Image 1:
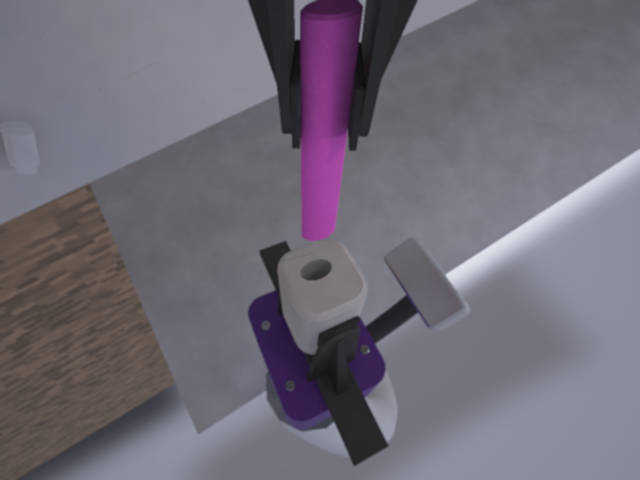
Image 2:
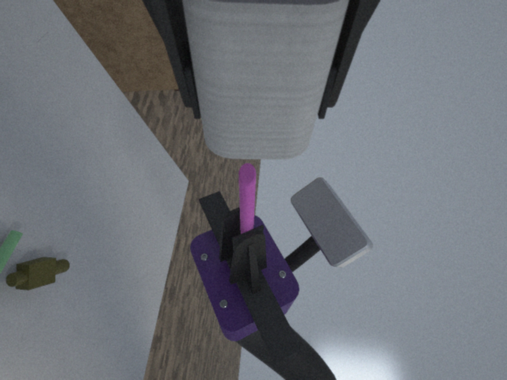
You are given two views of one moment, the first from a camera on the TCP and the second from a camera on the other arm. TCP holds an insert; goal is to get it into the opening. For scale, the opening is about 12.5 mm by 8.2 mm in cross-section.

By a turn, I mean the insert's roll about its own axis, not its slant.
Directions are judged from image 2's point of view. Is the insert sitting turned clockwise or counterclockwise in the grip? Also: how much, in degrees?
27° clockwise
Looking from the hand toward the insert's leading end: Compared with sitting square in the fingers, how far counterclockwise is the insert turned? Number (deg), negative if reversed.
27
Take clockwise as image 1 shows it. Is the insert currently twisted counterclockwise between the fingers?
yes
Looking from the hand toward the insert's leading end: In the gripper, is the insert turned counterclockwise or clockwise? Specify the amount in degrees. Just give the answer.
27° counterclockwise
